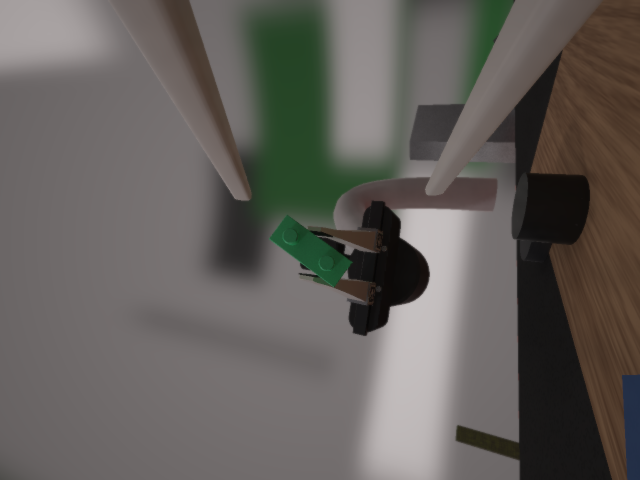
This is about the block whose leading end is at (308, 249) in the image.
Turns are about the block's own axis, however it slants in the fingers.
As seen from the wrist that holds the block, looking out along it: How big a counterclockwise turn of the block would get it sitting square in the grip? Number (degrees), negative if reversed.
-27.6

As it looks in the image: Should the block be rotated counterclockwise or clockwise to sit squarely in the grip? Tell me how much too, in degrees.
Counterclockwise, 27.6°
